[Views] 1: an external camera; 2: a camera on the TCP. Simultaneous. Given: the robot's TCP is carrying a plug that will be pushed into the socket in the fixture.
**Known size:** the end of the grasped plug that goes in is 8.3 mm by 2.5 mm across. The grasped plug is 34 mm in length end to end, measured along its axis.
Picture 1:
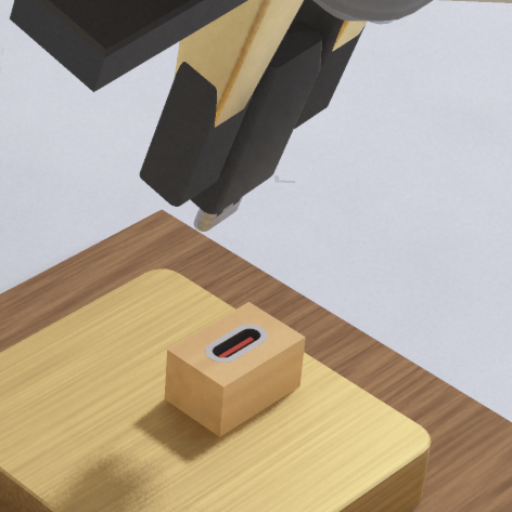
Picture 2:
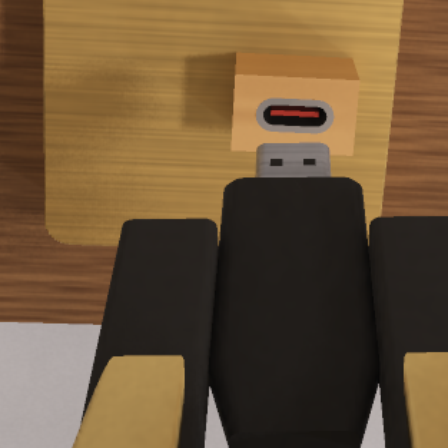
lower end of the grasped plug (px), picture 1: (215, 216)
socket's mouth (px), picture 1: (236, 343)
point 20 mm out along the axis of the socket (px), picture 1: (246, 230)
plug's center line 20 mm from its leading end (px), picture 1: (256, 119)
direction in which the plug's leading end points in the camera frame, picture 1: [-0.23, 0.61, 0.76]
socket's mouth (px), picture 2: (295, 115)
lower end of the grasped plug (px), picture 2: (292, 149)
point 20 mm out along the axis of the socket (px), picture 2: (302, 184)
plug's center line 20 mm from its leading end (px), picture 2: (293, 298)
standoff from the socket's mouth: 20.6 mm
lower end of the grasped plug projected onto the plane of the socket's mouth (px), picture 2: (286, 84)
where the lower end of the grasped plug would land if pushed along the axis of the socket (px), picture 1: (206, 332)

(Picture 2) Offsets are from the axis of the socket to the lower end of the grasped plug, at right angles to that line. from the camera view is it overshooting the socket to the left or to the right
to the left

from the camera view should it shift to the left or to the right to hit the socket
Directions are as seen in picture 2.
to the right

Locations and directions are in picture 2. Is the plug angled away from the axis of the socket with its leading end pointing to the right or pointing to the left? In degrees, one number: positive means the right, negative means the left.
3.9

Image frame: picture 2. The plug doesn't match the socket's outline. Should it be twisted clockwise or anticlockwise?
clockwise

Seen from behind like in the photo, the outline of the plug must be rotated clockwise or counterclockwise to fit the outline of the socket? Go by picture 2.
clockwise

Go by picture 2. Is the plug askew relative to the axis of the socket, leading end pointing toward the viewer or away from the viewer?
toward

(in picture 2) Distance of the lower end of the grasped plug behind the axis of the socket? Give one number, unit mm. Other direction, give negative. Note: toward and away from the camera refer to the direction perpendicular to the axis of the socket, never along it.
-4.7

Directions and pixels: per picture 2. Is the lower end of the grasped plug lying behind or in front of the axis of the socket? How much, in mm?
4.7 mm in front
